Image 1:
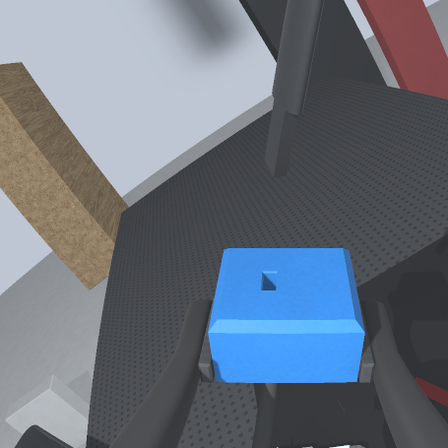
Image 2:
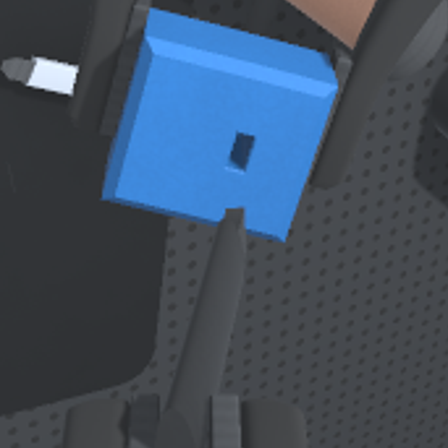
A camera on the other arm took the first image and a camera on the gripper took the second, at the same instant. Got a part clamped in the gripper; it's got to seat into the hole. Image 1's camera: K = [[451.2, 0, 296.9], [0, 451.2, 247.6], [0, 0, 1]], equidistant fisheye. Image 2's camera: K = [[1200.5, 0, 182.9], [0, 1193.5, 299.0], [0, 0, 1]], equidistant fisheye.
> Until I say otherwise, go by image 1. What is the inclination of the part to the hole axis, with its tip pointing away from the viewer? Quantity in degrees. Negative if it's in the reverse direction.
8
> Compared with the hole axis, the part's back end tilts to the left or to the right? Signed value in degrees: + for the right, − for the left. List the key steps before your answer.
Tip at (275, 168)
20 mm back along its center line: (294, 57)
If it were straight, that would be at (274, 52)
The difference has a component of 19.4 px to the right
At about 6.58 px/mm, that's 19.4 / 6.58 = 2.9 mm
Its back end leans asin(2.9 / 20) = 8° that way, so its tip points to the left
Final answer: 8
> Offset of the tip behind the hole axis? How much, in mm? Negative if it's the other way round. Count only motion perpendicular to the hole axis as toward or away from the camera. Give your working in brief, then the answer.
Image 1: tip at (275, 168), hole at (269, 280)
Image 2: tip at (236, 227), hole at (240, 153)
Let g be the gap along the axis, d the offset away from image 1's camera, and s the offset to the right in image 1
s ≈ 1.4 mm
In image 1 it looks 19.1 mm out along the axis: 0.79 g + 0.62 d - 0.01 s = 19.1
In image 2 it looks 9.3 mm out along the axis: 0.4 g + 0.87 d - 0.3 s = 9.3
Solving: g = 24.1 mm, d = 0.1 mm
Final answer: 0.1
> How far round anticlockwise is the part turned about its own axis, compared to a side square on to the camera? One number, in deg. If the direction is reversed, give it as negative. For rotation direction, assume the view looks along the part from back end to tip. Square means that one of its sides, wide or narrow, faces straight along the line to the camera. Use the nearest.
23
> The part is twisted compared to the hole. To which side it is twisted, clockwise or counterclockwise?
Counterclockwise
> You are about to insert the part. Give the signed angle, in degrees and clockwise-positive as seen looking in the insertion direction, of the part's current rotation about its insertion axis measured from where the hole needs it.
-20°
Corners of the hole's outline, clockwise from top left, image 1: (263, 272), (276, 272), (275, 289), (262, 289)
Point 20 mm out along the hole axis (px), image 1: (267, 190)
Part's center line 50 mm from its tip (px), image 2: (192, 399)
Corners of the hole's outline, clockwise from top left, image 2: (237, 133), (254, 138), (243, 172), (226, 167)
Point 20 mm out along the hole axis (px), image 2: (246, 214)
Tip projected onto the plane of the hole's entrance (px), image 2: (230, 151)
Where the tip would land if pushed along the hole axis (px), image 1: (276, 280)
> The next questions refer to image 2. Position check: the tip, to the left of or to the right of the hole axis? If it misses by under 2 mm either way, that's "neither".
neither
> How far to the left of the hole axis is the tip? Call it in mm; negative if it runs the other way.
1.4
